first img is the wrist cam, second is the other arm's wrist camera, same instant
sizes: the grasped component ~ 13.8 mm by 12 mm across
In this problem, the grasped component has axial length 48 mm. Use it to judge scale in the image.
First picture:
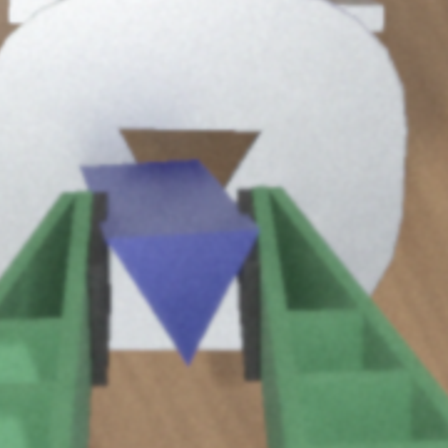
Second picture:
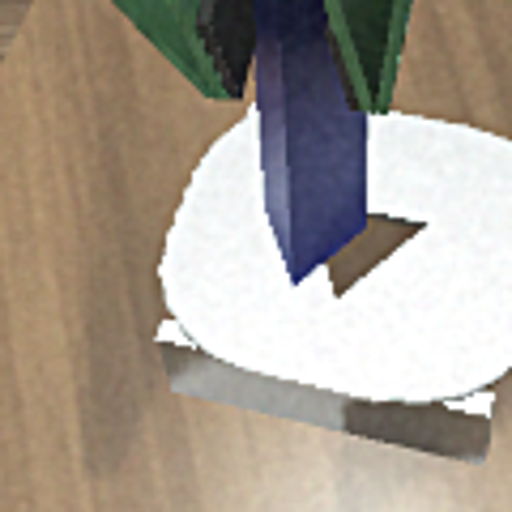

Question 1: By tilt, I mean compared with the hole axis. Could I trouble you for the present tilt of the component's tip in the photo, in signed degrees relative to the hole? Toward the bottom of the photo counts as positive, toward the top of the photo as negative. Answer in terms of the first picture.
+5°

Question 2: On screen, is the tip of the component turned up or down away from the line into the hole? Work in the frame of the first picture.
down

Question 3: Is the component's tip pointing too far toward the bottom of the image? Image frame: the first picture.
Yes

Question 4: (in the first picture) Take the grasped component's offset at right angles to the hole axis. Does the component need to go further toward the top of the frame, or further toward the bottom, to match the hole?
Further toward the top

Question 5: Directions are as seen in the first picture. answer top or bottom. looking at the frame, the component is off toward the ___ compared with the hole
bottom

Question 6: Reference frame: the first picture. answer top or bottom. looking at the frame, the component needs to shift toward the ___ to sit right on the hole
top

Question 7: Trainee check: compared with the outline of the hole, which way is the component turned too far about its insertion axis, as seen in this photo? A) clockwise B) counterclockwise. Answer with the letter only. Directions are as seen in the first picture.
B

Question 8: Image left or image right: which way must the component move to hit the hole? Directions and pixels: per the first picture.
Image right
